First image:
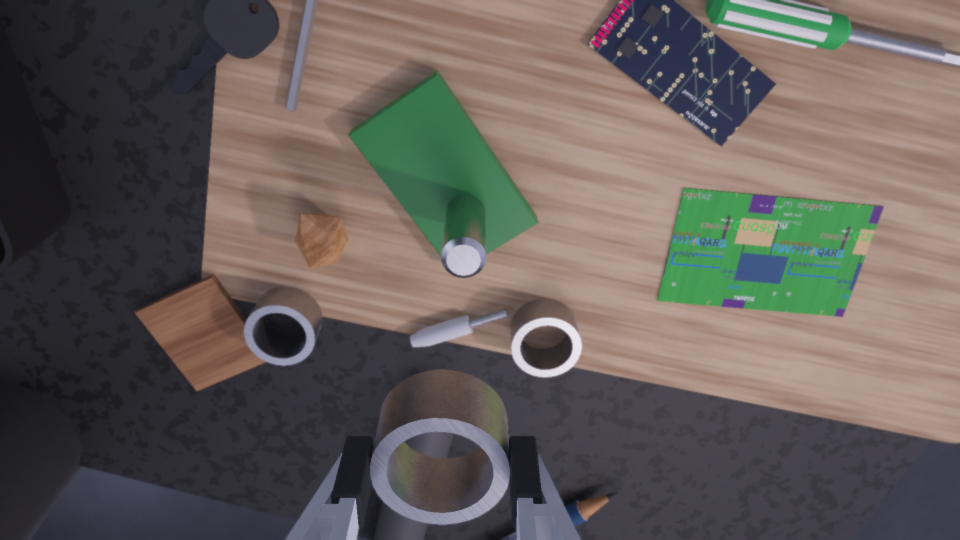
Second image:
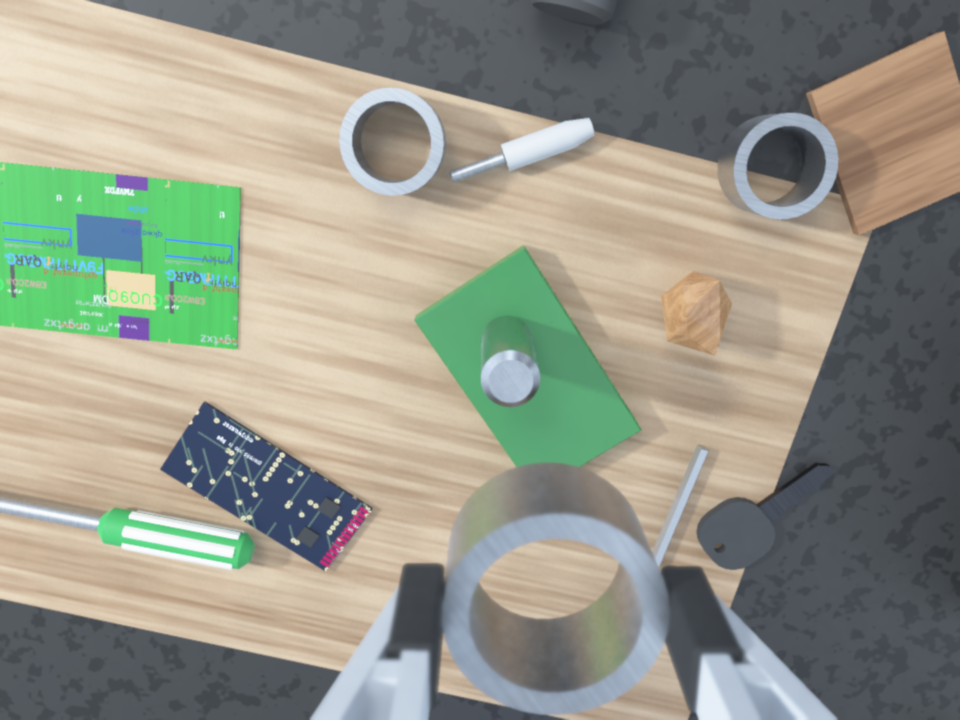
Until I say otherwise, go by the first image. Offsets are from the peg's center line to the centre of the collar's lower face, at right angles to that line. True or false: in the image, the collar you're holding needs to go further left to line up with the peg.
False
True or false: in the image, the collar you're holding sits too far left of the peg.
True
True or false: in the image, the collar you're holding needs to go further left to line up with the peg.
False
